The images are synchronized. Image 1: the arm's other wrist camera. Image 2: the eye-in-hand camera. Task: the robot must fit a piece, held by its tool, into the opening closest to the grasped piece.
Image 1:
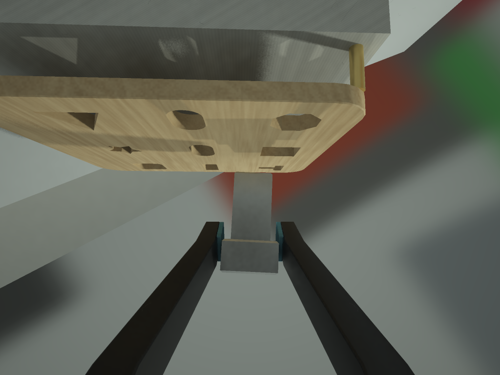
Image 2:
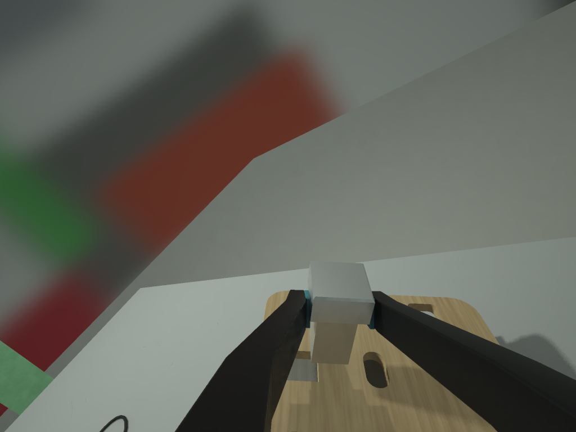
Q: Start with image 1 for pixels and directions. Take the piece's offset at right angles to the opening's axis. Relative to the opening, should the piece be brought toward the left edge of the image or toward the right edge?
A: It should be brought toward the right edge.
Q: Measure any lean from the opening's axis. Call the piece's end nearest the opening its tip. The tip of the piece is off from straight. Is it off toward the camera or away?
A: away
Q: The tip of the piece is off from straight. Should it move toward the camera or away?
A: toward
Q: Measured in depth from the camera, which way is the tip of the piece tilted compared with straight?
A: Away from the camera
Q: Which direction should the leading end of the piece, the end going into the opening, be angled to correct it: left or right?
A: left
